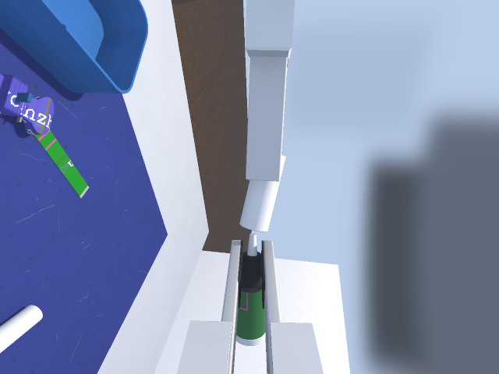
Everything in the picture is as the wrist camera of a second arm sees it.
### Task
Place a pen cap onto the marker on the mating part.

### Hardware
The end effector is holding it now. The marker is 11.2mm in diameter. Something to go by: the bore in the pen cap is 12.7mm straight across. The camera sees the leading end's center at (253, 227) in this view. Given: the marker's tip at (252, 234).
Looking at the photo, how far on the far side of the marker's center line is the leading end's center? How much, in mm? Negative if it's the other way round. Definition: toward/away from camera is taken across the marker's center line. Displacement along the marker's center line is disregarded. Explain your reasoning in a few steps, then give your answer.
Leading end at (253, 227), marker at (252, 234)
Gap along the axis ≈ 4.4 mm
Pushed straight on, it lands at (253, 235)
Its miss has a component of 1.4 px towards the camera
Scale that way ≈ 0.56 px/mm
Offset = 1.4 / 0.56 = 2.5 mm
Answer: -2.5
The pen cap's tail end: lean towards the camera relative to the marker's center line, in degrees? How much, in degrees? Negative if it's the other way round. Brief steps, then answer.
If it were straight, the pen cap would be seen about 74° from end-on
It's seen about 78° from end-on
Its tail end leans 78 - 74 = 4° away from the camera, so its leading end points towards the camera
Answer: -4
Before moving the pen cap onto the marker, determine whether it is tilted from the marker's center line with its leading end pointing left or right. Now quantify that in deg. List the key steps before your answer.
Leading end at (253, 227)
20 mm back along its center line: (262, 190)
If it were straight, that would be at (255, 189)
The difference has a component of 7.5 px right
At about 1.94 px/mm, that's 7.5 / 1.94 = 3.9 mm
Its tail end leans asin(3.9 / 20) = 11° that way, so its leading end points left
Answer: Left, 11°
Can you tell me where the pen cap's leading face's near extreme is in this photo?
(253, 230)
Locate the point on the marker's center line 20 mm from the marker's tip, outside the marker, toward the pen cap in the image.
(254, 197)
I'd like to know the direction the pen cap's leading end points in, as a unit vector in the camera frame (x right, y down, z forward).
[-0.23, 0.97, 0.08]
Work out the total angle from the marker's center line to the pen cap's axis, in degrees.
12°
